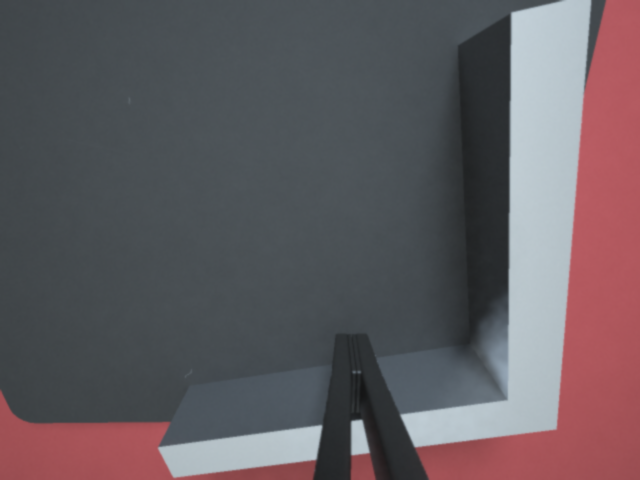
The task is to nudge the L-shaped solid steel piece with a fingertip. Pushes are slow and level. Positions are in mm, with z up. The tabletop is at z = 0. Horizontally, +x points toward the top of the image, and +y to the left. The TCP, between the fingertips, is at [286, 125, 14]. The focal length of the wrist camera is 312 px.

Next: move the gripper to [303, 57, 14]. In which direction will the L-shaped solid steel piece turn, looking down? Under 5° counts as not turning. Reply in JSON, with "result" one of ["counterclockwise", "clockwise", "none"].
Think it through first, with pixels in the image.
The push goes from [351, 352] to [533, 316].
In the image, it goes mostly right.
The center of mass is at [411, 336].
The push's line passes through the center of mass.
Pushing right, through the center of mass, slides it with almost no turn.
Answer: {"result": "none"}
